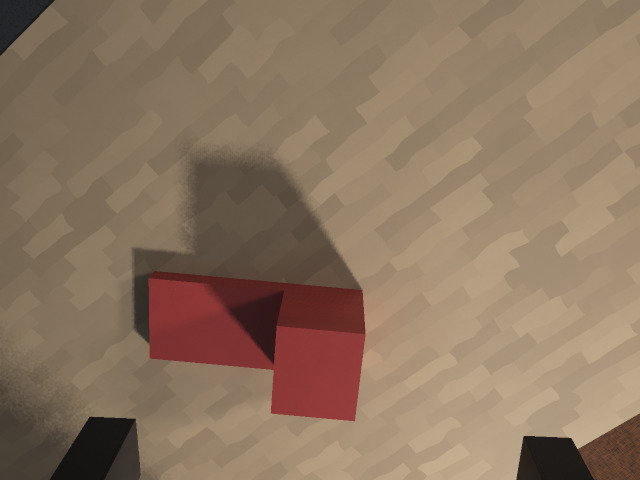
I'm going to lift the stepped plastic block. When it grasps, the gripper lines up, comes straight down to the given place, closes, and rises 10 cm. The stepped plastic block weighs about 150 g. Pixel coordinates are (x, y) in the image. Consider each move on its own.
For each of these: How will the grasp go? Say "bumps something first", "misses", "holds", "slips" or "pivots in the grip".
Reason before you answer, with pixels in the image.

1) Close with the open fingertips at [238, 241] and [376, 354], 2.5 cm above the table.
Way in: clear.
The fingers overlap it by 2.8 cm from their tips.
They meet a corner or a slope.
That's too steep for friction to hold.
Answer: slips

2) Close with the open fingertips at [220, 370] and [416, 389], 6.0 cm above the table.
Way in: clear.
Between the pads: nothing. They close 0.6 cm short of it.
Answer: misses

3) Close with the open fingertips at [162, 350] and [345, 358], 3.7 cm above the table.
Way in: a finger hits the stepped plastic block at [362, 359].
Answer: bumps something first

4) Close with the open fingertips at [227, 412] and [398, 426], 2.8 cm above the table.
Way in: clear.
Between the pads: nothing. They close 1.1 cm to the side of it.
Answer: misses
